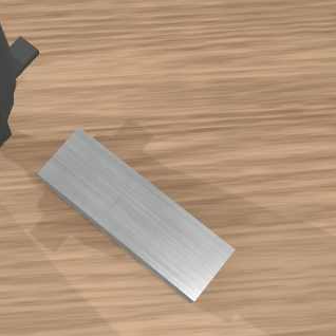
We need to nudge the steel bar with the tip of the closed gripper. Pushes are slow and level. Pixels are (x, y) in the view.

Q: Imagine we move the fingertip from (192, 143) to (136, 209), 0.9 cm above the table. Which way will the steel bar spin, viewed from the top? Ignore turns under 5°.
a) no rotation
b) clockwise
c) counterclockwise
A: a
